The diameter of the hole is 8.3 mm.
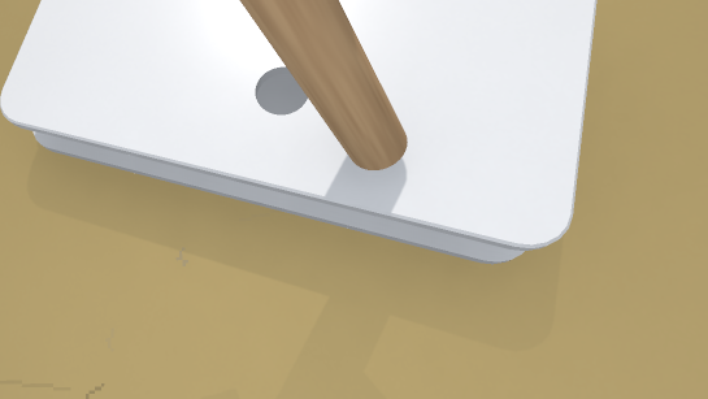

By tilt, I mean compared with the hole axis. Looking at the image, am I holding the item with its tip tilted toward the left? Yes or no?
No
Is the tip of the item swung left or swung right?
It's swung right.
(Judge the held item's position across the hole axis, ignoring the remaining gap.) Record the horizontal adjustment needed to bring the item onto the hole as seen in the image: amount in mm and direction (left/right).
14.1 mm left
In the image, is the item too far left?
No
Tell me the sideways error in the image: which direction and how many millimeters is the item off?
Right, 14.1 mm
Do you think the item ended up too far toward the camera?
Yes
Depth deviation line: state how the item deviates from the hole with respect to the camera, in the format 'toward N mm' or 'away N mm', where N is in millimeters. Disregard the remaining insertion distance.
toward 8.8 mm
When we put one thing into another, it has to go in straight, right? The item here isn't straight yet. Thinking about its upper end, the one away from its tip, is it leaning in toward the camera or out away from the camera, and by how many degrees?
Out away from the camera, 8 degrees.
